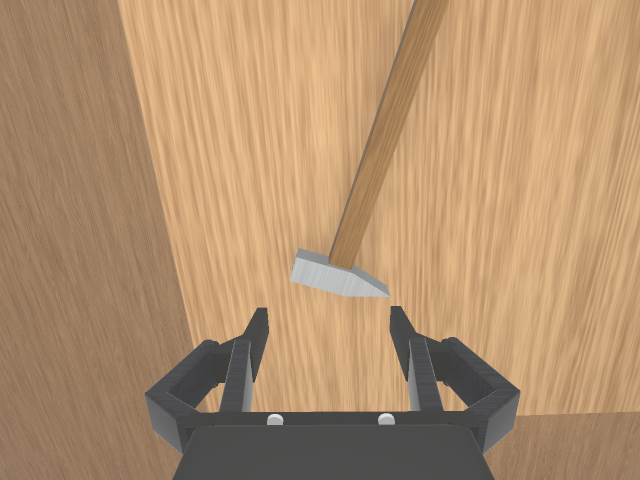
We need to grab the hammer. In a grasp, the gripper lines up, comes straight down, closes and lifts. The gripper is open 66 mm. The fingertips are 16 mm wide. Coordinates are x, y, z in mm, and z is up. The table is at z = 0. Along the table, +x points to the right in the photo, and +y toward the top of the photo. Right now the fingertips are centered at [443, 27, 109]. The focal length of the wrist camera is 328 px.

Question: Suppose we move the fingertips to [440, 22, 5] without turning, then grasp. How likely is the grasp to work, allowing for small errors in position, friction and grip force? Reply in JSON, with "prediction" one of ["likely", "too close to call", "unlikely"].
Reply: {"prediction": "likely"}

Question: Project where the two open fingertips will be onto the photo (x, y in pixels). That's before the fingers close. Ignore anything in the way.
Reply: [285, 257] and [362, 256]

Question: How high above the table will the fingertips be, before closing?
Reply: 5 mm
